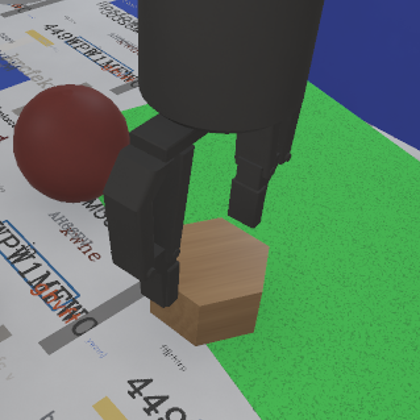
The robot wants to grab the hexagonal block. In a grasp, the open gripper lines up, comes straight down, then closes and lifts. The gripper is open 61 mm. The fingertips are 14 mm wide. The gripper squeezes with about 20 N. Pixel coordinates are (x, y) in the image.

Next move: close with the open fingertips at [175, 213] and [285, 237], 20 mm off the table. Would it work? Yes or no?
No
